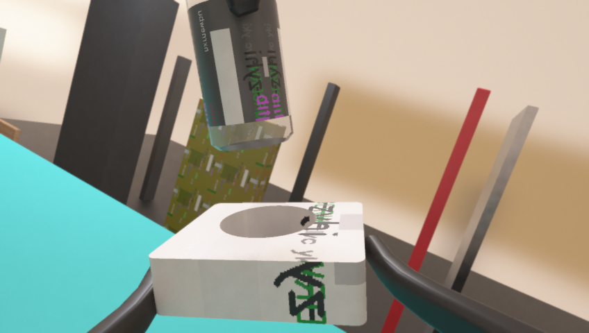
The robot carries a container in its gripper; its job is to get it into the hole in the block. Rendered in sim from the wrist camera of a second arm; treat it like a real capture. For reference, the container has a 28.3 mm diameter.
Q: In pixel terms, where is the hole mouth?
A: [268, 219]
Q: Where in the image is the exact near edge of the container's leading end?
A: [253, 148]
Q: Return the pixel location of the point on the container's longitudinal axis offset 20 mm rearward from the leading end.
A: [244, 84]
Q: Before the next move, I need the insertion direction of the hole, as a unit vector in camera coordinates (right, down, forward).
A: [0.06, 0.98, 0.18]
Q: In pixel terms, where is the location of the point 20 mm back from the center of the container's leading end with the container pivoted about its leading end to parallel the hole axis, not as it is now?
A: [248, 84]
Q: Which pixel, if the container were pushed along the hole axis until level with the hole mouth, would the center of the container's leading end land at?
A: [259, 220]
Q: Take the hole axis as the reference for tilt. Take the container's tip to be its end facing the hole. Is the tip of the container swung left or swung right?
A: It's swung right.
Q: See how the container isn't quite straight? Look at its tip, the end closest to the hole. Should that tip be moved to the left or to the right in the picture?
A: Left
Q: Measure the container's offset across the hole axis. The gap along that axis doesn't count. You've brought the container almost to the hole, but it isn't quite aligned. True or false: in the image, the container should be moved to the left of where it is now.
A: False
